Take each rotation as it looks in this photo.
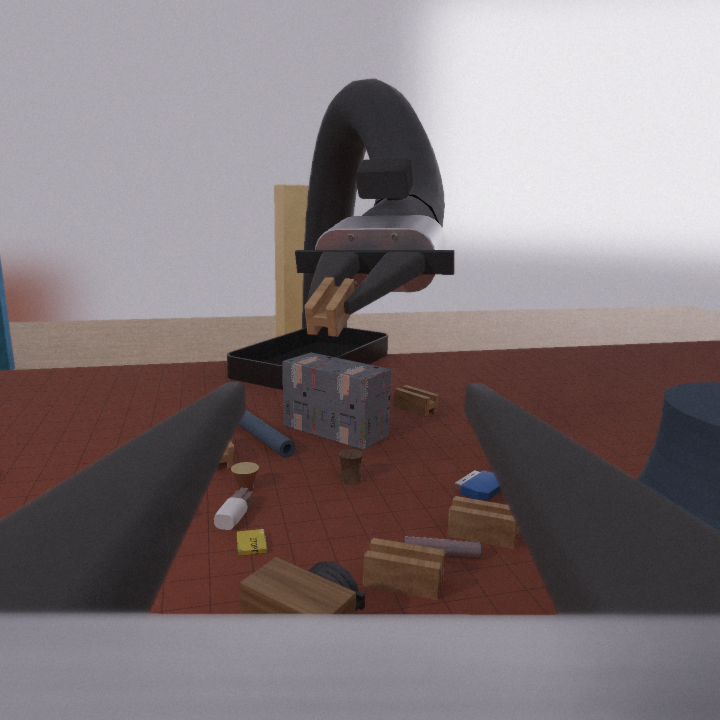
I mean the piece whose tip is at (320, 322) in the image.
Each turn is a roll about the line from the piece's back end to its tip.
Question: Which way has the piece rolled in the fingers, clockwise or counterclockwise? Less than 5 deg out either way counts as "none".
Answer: none
